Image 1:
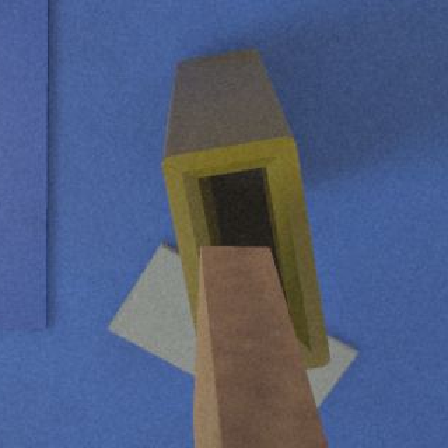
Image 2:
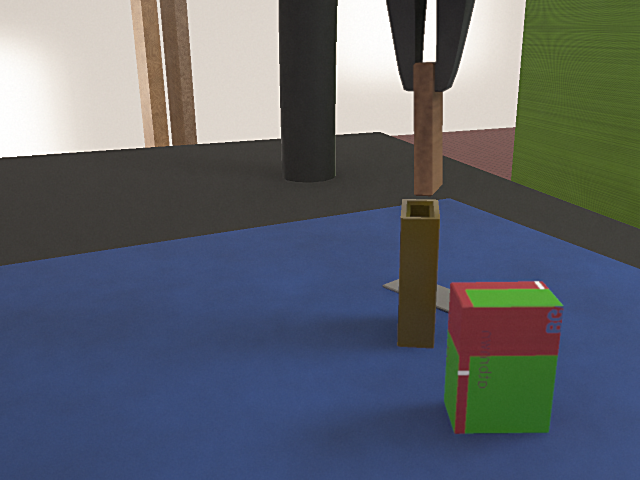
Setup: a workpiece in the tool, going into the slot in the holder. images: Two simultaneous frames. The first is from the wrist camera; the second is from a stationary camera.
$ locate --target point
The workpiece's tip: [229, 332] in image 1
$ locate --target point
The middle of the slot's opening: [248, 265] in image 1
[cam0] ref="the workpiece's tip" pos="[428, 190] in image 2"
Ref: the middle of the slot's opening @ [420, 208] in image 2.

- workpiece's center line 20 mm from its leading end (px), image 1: [244, 427]
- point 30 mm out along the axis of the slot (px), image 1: [265, 383]
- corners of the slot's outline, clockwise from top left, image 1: [197, 182], [267, 171], [296, 343], [230, 353]
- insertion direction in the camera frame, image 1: [0.03, -0.24, 0.97]
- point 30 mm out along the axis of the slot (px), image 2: [422, 150]
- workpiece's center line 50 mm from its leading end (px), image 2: [428, 92]
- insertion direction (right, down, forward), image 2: [0.01, 0.95, 0.32]
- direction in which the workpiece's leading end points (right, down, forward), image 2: [0.05, 0.96, 0.28]
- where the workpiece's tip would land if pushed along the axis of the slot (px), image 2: [428, 205]
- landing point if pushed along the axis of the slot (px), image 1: [227, 304]

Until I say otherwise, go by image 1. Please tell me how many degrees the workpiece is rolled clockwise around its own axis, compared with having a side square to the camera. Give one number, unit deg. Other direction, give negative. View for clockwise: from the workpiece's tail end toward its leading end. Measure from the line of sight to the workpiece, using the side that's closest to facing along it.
10

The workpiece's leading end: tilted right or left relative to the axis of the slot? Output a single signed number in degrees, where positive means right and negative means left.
-2

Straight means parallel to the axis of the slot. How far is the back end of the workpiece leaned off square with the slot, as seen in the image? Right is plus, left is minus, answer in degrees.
2°

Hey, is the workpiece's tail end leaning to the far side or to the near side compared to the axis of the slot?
far side

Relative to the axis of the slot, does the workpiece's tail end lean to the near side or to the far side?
far side

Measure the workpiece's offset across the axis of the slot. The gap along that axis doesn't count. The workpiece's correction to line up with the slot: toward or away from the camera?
Toward

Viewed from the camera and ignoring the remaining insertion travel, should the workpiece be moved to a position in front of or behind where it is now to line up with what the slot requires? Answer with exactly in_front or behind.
in_front

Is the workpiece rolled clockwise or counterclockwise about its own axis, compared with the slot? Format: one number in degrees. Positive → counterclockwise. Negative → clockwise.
-12

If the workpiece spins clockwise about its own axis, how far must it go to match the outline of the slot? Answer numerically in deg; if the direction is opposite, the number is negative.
-12

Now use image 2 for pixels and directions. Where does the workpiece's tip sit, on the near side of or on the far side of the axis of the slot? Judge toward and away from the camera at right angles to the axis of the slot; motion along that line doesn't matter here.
far side

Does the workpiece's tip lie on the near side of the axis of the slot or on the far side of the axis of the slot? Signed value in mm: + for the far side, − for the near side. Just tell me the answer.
6
